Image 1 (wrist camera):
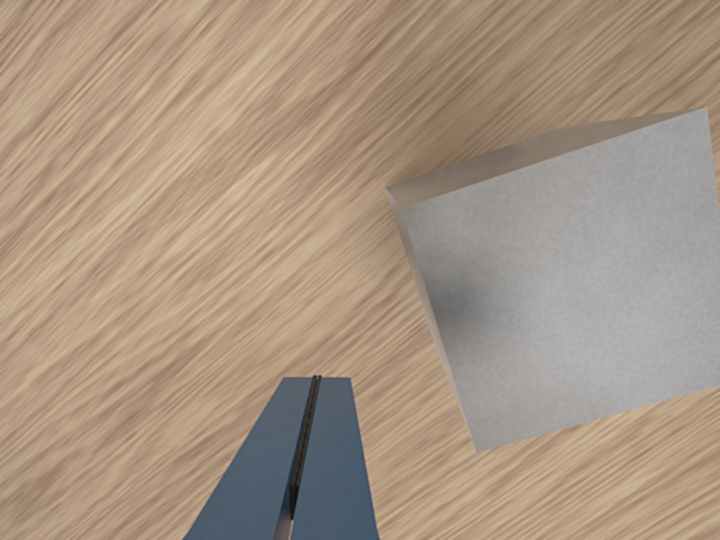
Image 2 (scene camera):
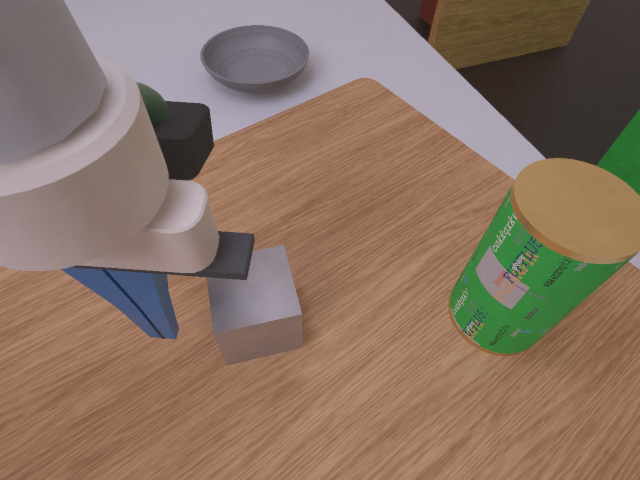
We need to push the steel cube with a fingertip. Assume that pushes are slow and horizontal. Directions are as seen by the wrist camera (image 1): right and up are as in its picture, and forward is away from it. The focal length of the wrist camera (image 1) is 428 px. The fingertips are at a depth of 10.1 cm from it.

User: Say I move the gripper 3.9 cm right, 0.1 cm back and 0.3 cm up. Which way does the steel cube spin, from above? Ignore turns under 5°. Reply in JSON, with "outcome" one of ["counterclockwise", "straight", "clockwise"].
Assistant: {"outcome": "counterclockwise"}

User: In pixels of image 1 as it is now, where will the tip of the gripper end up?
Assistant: (484, 373)

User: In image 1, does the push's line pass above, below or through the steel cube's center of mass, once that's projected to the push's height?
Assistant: Below it

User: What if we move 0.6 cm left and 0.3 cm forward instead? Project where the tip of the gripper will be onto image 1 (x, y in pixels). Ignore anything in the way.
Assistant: (295, 384)

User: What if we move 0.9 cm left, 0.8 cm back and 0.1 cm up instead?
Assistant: (274, 394)

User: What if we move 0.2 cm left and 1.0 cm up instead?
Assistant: (307, 345)

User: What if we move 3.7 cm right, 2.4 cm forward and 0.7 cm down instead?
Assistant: (450, 389)

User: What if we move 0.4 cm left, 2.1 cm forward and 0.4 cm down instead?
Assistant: (311, 380)

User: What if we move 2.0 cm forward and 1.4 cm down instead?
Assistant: (324, 417)
